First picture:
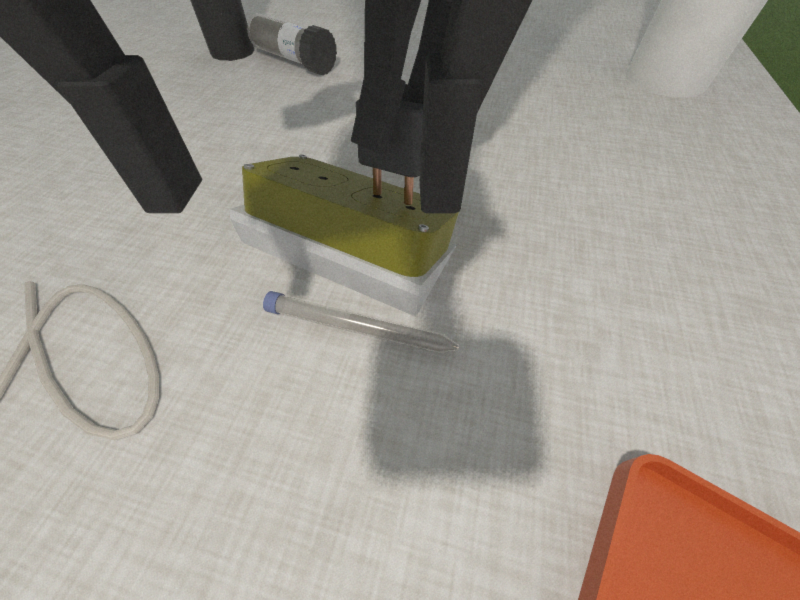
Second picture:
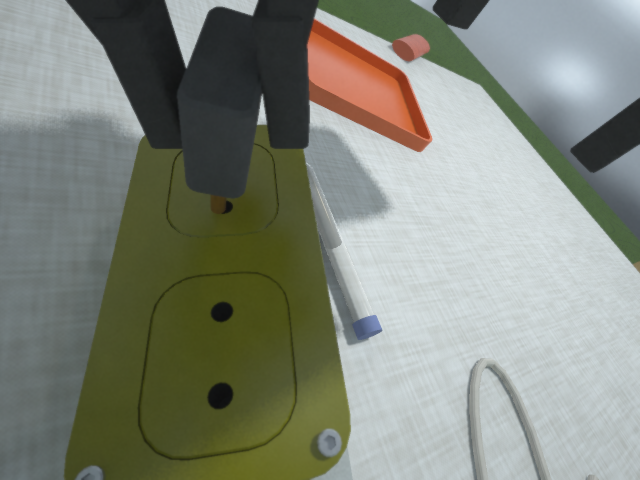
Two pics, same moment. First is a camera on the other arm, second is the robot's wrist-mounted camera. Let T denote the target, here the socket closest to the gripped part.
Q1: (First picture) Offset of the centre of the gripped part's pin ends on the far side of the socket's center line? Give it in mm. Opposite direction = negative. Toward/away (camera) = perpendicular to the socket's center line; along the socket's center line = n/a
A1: +0.5

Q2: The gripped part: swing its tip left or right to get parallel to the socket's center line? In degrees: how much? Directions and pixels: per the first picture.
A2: left, 9°

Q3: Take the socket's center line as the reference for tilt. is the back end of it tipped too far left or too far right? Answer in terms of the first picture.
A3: left

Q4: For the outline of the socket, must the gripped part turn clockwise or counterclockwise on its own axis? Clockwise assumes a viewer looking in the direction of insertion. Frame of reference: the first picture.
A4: counterclockwise

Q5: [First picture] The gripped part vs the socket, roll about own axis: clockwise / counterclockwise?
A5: clockwise

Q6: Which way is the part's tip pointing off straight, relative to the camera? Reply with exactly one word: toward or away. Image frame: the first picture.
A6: away

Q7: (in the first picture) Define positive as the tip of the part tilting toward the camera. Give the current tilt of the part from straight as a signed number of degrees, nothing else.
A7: -6

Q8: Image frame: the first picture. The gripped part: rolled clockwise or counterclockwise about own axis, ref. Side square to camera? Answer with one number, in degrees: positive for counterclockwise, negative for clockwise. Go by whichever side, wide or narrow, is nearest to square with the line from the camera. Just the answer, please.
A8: -35

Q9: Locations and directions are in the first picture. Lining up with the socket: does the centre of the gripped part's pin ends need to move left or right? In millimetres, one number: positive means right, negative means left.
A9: +1.0

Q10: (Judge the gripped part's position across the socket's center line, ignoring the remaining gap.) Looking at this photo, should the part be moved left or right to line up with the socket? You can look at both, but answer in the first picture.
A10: It should be moved right.
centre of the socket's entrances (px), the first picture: [393, 202]
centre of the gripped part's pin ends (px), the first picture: [392, 199]
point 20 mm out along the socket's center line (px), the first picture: [401, 161]
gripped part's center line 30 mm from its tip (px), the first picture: [393, 135]
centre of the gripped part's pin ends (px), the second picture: [223, 183]
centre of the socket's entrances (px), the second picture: [224, 183]
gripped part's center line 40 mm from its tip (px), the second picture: [229, 65]
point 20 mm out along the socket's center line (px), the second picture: [214, 130]
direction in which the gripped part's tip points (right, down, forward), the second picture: [-0.27, 0.48, 0.83]
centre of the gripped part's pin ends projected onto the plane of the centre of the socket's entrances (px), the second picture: [224, 186]
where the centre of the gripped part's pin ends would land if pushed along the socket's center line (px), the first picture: [391, 201]
